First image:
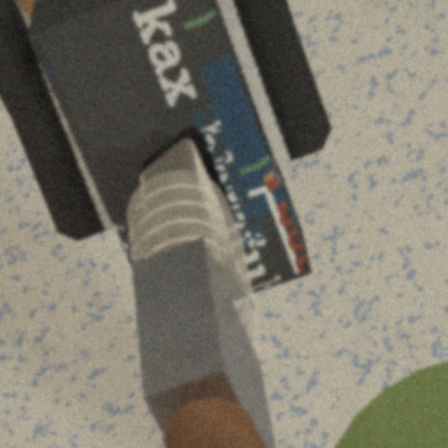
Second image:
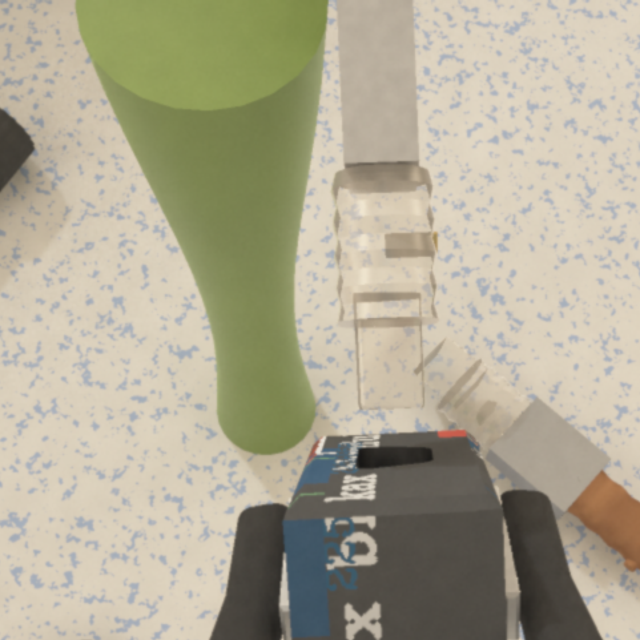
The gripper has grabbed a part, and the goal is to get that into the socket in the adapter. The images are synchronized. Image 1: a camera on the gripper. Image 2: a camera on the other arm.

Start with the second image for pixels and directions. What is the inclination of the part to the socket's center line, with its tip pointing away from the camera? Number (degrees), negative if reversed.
-8
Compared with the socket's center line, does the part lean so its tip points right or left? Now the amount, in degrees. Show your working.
Tip at (391, 408)
30 mm back along its center line: (381, 149)
If it were straight, that would be at (378, 143)
The difference has a component of 2.0 px right
At about 8.79 px/mm, that's 2.0 / 8.79 = 0.2 mm
Its tail end leans asin(0.2 / 30) = 0° that way
So: 0°
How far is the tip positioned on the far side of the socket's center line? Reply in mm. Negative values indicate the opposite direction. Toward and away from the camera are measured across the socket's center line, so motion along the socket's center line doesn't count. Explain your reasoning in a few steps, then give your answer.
The second image: tip at (391, 408), socket at (394, 455)
The first image: tip at (180, 189), socket at (185, 187)
Let g be the gap along the axis, d the offset away from the second image's camera, and s the offset to the right in the second image
s ≈ 0.0 mm
In the second image it looks 5.6 mm out along the axis: 0.98 g + 0.19 d = 5.6
In the first image it looks 0.2 mm out along the axis: 0.38 g + 0.88 d + 0.28 s = 0.2
Solving: g = 6.2 mm, d = -2.4 mm
So: -2.4
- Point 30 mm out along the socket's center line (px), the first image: (193, 292)
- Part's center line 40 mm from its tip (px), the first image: (208, 388)
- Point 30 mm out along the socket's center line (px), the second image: (381, 200)
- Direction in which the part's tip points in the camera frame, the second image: [0.04, 1.00, 0.07]
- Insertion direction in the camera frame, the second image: [0.04, 0.98, 0.21]
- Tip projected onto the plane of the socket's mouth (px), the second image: (394, 459)
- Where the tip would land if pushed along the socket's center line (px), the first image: (178, 170)
